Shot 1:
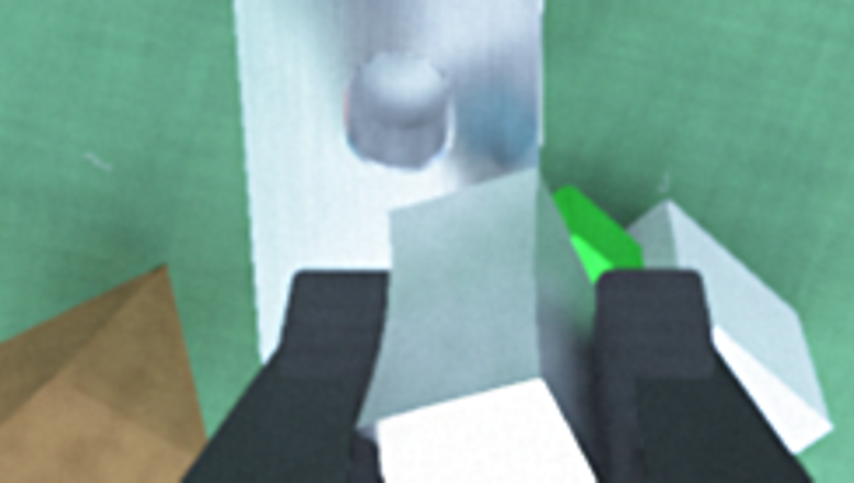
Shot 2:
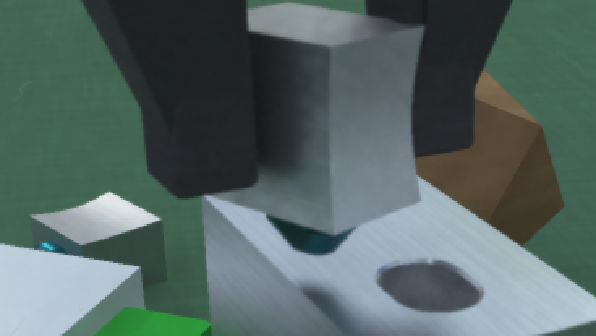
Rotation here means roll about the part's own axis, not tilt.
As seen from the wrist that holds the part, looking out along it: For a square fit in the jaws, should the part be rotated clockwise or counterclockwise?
Clockwise
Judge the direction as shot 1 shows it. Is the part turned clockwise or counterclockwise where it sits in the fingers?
Counterclockwise
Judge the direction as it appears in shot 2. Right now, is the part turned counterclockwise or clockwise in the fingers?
Counterclockwise
